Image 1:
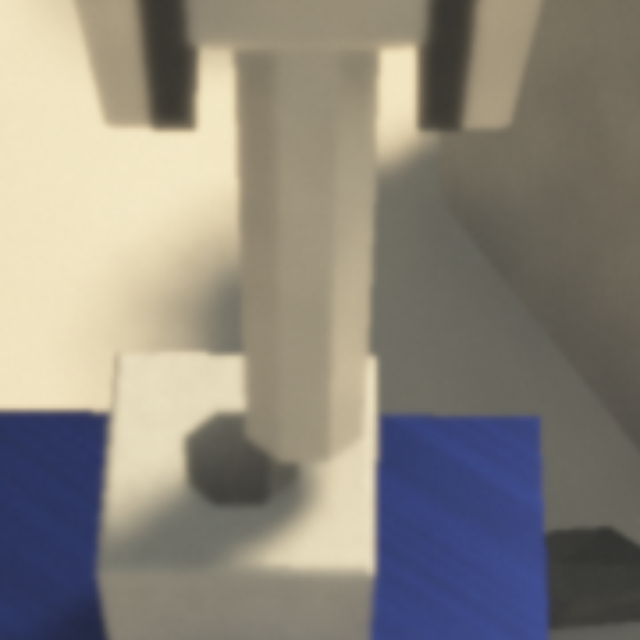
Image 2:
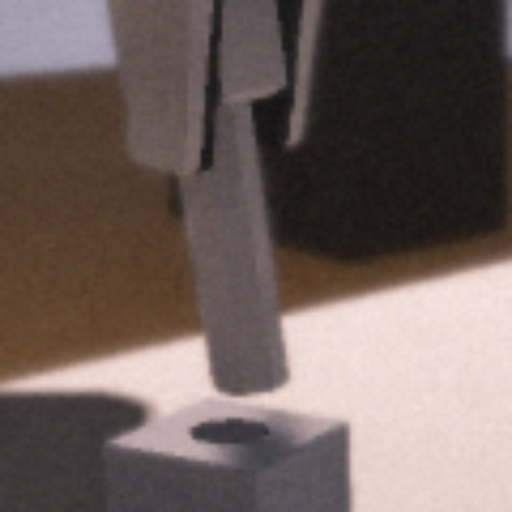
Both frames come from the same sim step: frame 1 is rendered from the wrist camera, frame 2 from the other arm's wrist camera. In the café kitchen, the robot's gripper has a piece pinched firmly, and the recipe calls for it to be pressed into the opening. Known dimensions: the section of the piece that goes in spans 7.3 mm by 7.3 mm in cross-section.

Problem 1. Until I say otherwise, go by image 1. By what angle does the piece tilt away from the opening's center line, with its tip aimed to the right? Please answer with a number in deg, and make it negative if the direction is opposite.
0
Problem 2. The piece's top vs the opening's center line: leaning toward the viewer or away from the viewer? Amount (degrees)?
7° away
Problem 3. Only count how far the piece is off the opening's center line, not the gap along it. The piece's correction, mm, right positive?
-4 mm
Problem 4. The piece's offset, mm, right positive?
4 mm
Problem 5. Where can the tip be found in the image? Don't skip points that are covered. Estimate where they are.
[305, 423]
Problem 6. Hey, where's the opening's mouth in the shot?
[239, 457]
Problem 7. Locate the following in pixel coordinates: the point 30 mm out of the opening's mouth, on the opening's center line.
[221, 77]
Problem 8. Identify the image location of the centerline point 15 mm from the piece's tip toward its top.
[306, 223]
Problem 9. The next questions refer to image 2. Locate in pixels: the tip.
[251, 387]
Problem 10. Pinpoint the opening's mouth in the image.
[229, 431]
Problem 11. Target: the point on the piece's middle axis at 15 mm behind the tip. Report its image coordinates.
[229, 241]
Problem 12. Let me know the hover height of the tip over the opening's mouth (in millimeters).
3
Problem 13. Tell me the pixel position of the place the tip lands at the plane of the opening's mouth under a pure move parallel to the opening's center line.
[253, 419]
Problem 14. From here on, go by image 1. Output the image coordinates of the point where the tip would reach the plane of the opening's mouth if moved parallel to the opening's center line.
[304, 458]
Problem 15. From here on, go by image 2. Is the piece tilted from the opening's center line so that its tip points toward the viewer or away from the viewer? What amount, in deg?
4° toward
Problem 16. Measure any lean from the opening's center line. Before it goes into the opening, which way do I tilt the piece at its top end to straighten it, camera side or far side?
Camera side
